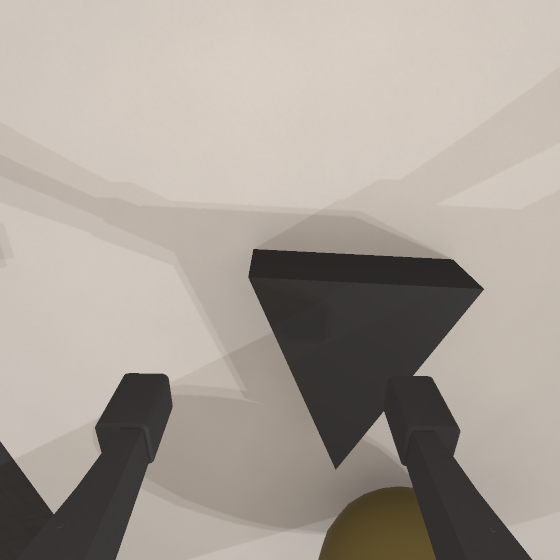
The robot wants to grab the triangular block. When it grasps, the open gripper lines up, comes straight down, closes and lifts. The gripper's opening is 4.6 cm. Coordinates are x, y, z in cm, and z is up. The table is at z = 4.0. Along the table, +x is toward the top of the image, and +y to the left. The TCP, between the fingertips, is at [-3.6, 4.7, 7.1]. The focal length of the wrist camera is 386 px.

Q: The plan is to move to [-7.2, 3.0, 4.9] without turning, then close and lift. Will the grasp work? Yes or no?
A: Yes
